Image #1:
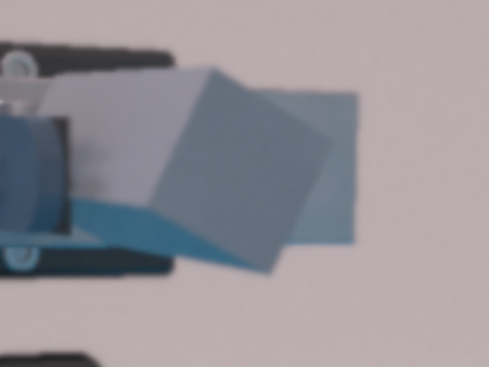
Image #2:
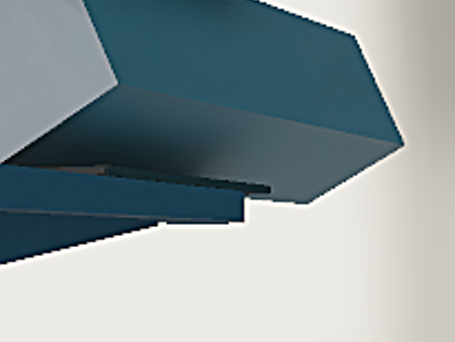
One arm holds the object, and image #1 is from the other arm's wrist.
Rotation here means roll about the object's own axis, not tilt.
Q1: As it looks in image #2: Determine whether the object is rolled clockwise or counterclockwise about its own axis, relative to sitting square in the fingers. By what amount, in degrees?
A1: Counterclockwise, 27 degrees
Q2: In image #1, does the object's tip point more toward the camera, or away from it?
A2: Toward
